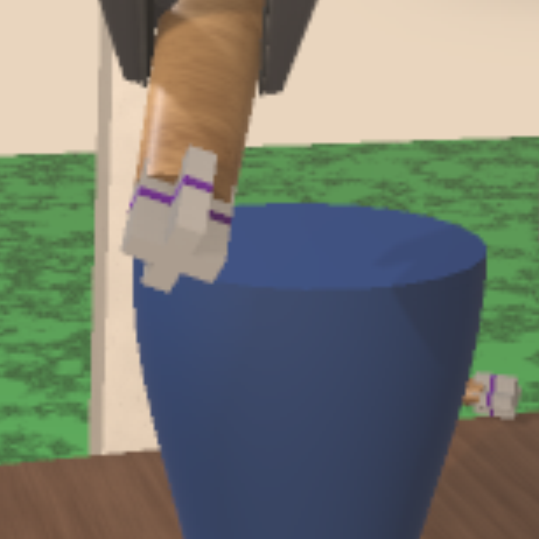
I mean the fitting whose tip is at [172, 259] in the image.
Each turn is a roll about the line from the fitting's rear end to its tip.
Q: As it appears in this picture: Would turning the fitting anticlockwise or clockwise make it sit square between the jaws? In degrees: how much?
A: 20 deg anticlockwise

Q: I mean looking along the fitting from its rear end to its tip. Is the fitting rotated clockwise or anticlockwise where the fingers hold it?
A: anticlockwise
